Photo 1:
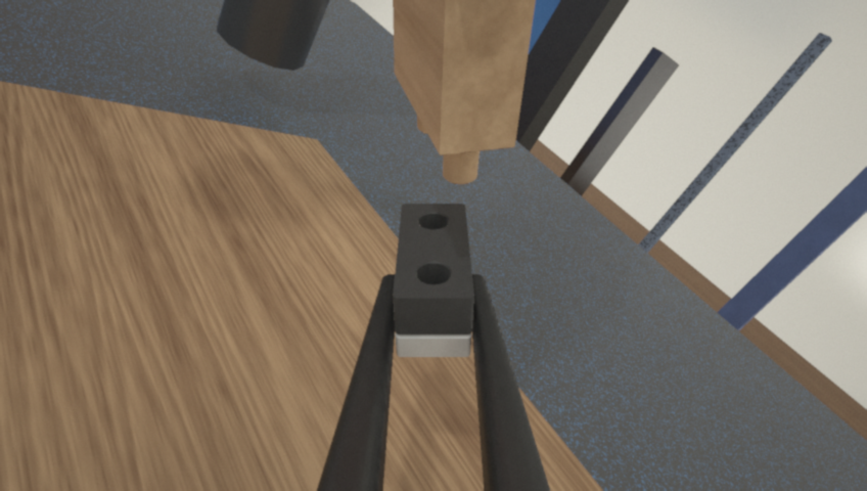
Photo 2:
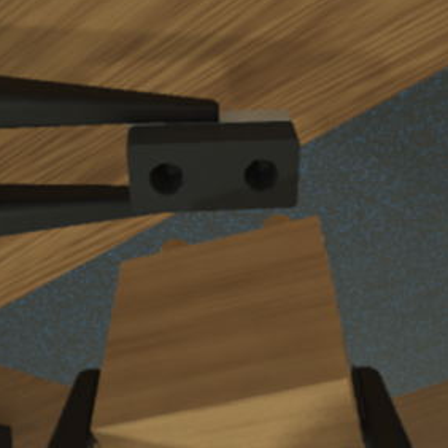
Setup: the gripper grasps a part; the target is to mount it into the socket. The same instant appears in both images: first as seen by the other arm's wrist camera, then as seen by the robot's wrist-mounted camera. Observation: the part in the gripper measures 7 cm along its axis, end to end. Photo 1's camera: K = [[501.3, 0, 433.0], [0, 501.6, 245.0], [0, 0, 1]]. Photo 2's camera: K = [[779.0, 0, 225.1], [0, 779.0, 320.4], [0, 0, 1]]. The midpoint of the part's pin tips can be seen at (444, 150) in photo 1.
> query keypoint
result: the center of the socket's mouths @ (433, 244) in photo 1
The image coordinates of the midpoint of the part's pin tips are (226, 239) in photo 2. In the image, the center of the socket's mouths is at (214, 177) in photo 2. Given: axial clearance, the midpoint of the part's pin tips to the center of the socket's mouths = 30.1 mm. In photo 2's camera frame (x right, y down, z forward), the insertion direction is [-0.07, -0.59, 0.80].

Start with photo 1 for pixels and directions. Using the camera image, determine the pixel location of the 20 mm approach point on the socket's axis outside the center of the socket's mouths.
(433, 186)

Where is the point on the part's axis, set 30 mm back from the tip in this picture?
(449, 35)

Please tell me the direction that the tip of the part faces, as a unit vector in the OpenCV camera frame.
[-0.03, 0.78, 0.63]

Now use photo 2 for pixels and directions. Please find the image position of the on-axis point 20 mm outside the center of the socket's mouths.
(218, 210)

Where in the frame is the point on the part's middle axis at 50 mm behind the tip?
(227, 367)

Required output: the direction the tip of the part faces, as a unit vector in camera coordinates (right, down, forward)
[0.00, -0.62, 0.79]

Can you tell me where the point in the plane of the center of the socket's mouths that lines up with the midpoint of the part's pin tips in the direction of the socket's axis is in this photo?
(219, 186)

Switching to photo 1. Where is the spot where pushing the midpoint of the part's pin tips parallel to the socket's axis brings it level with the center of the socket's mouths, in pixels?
(443, 241)

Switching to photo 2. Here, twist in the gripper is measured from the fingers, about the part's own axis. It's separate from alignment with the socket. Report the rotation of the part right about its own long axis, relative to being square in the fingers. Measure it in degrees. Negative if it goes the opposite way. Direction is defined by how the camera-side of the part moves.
-14.9

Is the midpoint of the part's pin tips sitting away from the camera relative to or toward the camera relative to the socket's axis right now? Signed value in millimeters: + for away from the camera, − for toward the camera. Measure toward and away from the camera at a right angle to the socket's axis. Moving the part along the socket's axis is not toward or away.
+3

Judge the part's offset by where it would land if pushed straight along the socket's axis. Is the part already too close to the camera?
No

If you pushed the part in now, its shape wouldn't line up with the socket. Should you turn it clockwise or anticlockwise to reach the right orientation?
Turn it clockwise.

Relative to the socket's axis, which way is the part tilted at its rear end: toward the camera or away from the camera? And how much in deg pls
Away, 1.1 deg

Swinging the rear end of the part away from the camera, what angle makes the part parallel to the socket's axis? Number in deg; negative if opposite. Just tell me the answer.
-1.1

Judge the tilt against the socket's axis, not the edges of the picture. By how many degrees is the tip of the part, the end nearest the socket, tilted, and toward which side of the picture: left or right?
3.8° to the right

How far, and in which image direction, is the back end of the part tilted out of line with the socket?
3.8° to the left
